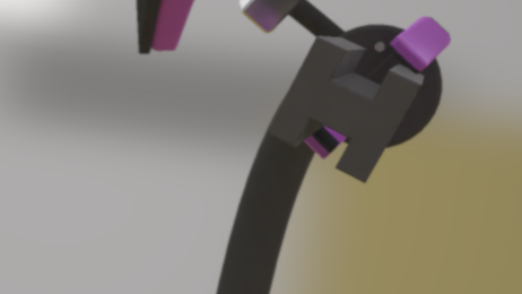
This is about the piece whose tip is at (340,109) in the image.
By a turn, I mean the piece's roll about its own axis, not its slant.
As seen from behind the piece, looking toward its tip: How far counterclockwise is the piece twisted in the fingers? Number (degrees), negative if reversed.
-18
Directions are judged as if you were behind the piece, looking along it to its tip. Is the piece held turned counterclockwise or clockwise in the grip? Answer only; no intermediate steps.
Clockwise
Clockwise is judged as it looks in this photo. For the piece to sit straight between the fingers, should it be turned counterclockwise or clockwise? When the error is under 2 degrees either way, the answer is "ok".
Clockwise
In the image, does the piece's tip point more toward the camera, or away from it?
Toward
